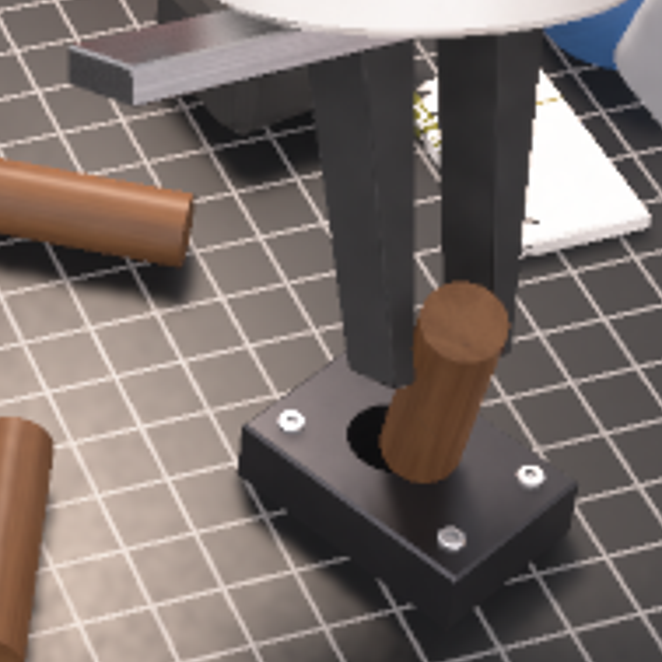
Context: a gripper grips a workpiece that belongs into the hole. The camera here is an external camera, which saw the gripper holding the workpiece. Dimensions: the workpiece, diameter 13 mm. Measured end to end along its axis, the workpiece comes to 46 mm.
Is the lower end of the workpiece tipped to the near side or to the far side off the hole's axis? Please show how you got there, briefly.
Lower end at (421, 444)
30 mm back along its center line: (448, 366)
If it were straight, that would be at (442, 309)
The difference has a component of 46.5 px to the near side
At about 4.64 px/mm, that's 46.5 / 4.64 = 10.0 mm
Its back end leans asin(10.0 / 30) = 19° that way, so its lower end points to the far side
So: far side
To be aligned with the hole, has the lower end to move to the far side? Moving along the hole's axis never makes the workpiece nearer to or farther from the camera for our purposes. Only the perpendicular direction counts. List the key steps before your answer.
Lower end at (421, 444), hole at (394, 438)
Gap along the axis ≈ 3.2 mm
Pushed straight in, it lands at (419, 458)
Its miss has a component of 15.6 px to the near side
Scale that way ≈ 4.57 px/mm
Offset = 15.6 / 4.57 = 3.4 mm
So: yes
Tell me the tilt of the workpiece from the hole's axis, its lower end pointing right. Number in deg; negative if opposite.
-4
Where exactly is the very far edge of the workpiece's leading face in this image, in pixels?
(427, 407)
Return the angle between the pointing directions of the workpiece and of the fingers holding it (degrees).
45°
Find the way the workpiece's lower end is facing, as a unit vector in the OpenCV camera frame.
[0.01, 0.49, 0.87]
